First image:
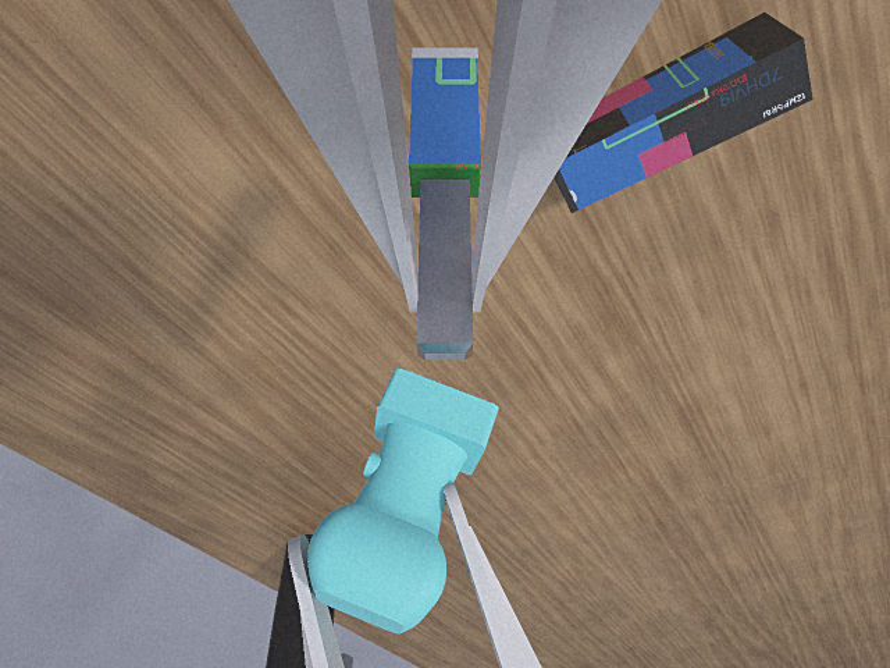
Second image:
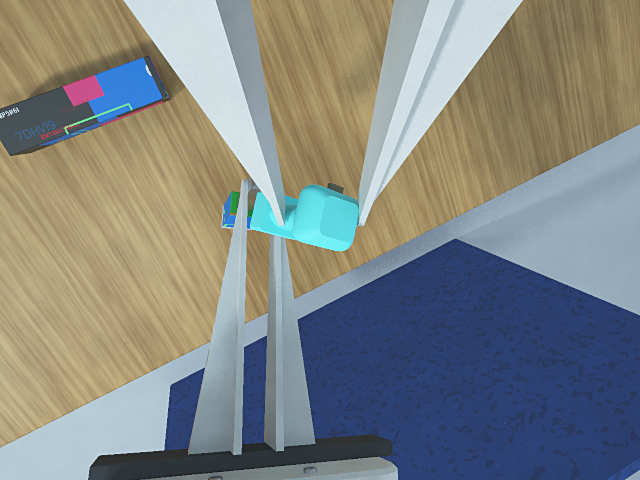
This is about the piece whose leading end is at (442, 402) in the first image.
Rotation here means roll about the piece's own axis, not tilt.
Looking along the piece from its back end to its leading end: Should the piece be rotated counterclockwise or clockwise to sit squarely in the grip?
Counterclockwise
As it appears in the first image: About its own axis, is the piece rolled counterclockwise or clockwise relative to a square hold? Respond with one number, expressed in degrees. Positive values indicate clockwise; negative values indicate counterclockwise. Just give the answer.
15
